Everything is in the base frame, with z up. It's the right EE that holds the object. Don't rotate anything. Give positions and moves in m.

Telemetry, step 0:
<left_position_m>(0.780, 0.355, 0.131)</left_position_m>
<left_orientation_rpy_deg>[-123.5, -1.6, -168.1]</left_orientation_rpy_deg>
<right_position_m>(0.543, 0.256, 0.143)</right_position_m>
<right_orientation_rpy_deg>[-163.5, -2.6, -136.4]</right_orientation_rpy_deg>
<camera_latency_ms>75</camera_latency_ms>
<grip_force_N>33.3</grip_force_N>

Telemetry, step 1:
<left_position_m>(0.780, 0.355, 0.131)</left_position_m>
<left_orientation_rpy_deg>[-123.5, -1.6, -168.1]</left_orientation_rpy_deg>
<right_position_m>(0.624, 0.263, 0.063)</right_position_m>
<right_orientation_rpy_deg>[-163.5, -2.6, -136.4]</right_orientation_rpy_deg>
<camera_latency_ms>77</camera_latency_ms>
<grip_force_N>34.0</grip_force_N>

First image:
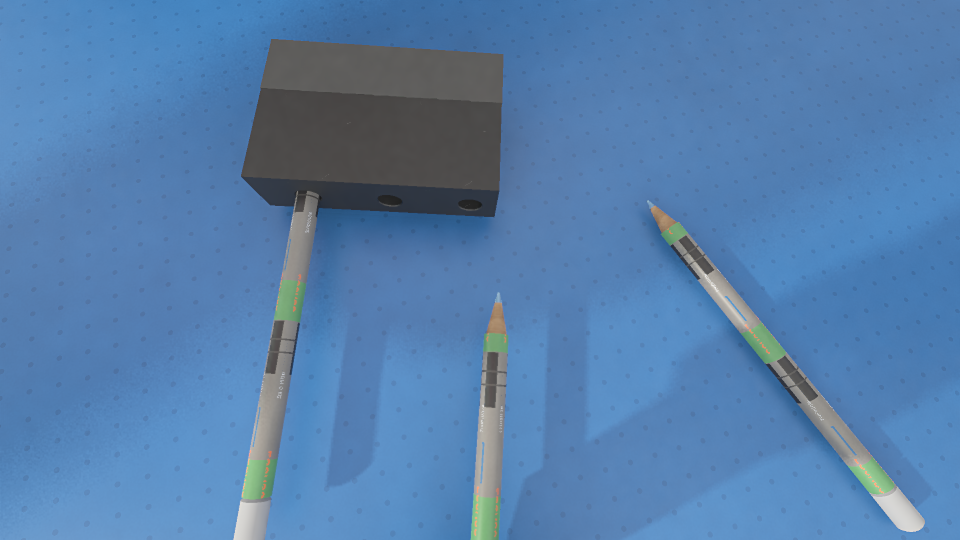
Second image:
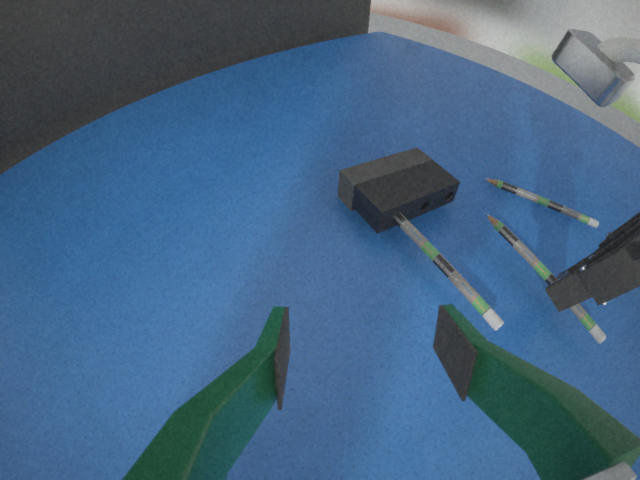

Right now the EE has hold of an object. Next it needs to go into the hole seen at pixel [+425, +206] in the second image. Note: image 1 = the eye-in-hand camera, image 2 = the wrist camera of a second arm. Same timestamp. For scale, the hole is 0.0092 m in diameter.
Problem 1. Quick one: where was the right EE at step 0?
(0.543, 0.256, 0.143)
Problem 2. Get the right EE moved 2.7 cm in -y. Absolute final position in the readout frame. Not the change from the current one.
(0.624, 0.236, 0.063)
